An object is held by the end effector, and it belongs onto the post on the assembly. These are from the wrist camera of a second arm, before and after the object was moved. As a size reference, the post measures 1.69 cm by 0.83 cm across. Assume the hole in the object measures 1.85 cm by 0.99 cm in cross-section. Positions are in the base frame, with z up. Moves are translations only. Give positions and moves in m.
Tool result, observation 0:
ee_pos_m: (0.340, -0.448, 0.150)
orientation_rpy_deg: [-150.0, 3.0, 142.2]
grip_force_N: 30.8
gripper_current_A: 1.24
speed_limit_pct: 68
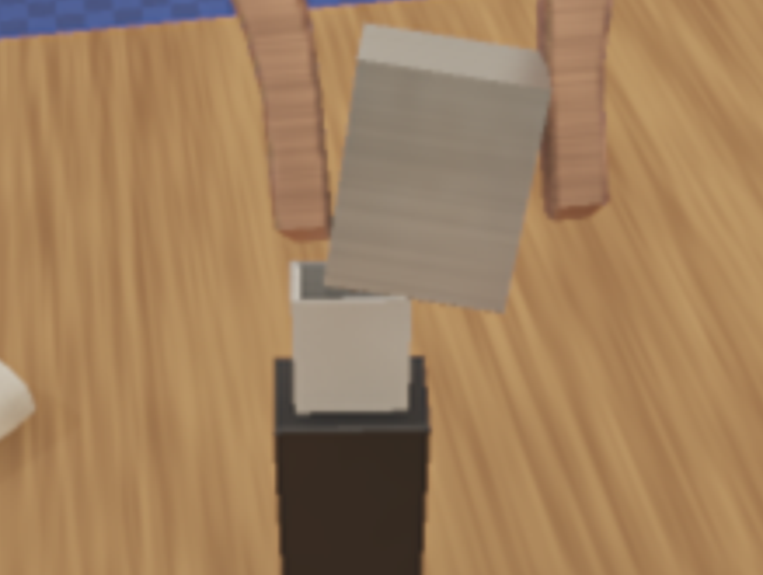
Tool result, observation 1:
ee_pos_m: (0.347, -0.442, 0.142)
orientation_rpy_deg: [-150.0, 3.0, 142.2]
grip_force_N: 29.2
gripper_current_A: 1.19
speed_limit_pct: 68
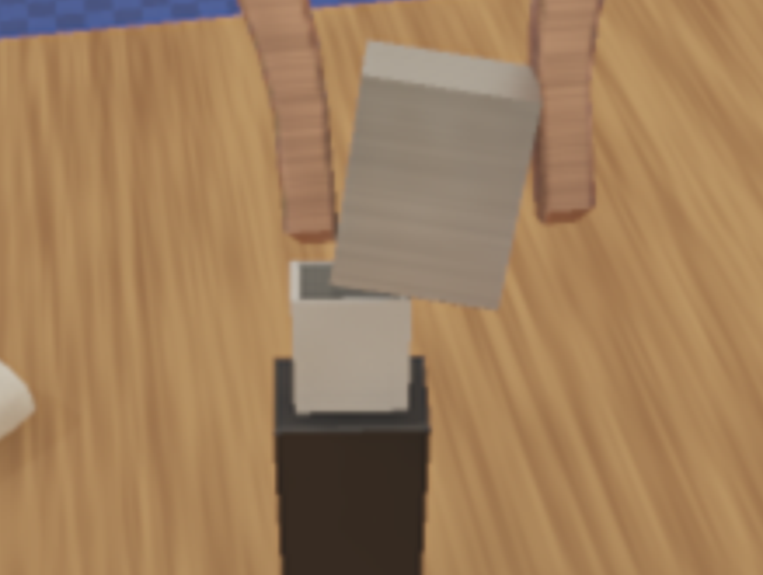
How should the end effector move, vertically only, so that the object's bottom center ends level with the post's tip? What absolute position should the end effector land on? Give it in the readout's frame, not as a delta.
(0.347, -0.442, 0.137)
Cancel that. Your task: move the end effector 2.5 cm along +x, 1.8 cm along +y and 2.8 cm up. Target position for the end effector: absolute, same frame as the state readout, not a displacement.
(0.372, -0.424, 0.170)
